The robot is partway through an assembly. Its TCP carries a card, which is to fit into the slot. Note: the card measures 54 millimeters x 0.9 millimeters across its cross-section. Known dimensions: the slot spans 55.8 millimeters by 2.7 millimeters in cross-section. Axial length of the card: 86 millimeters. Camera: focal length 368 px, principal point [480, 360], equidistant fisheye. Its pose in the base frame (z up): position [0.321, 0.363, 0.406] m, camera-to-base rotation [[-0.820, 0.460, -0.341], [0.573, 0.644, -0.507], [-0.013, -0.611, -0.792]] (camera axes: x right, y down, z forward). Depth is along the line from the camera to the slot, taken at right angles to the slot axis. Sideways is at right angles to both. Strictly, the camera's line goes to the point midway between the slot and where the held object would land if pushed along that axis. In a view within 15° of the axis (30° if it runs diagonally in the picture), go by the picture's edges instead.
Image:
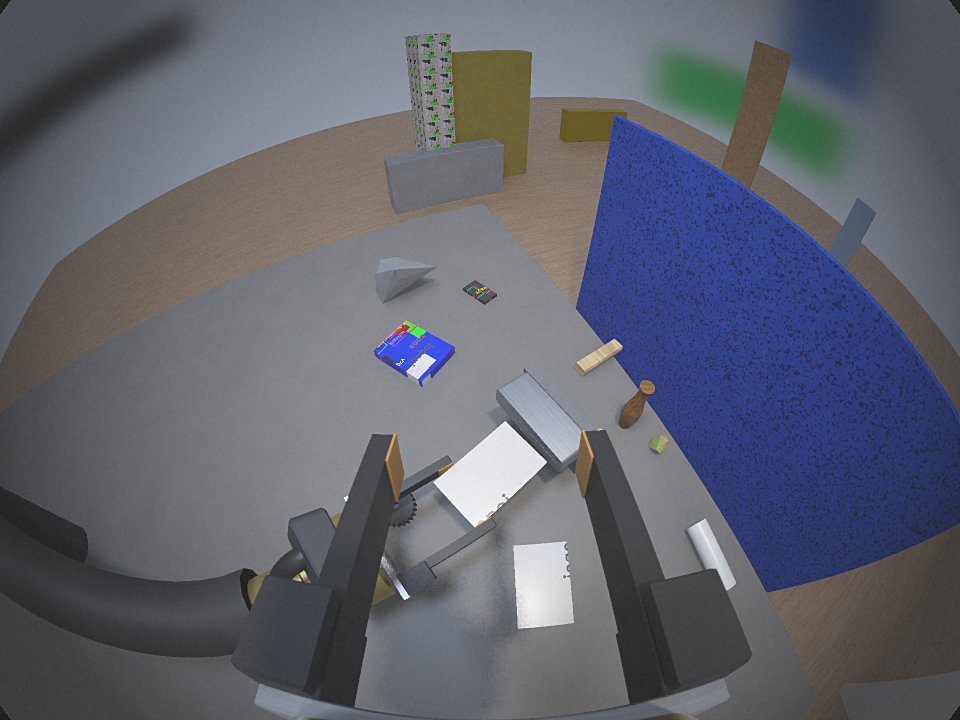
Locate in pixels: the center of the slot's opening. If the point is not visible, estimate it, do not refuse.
[536, 440]

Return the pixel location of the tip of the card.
[525, 441]

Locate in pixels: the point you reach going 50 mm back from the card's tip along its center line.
[485, 478]

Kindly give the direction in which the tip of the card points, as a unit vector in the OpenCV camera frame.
[0.73, -0.57, 0.37]

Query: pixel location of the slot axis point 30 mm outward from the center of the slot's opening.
[510, 458]

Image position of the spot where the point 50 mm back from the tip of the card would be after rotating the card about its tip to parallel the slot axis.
[480, 471]

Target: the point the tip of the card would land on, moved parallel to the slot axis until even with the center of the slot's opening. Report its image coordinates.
[534, 435]

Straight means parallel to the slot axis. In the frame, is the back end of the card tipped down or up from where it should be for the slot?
down

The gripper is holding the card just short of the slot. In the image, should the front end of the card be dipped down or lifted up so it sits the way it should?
down

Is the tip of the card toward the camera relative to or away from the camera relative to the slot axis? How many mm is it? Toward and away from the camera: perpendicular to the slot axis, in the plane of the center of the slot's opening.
Hard to tell from this view: somewhere between 6.0 mm toward and 5.0 mm away. A closer look or another angle would help.

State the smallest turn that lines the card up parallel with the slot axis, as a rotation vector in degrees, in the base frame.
[0, -2, -8]

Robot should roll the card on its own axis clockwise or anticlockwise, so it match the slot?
anticlockwise

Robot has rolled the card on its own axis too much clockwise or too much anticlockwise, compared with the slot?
clockwise

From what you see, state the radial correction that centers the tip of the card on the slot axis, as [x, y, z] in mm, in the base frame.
[0.0, 4.0, -4.0]

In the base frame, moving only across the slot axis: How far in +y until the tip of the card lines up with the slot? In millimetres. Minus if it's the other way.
+4.0

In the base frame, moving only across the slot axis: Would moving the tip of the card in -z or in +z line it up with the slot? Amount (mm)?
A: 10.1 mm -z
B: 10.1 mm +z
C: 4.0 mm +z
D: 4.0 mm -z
D
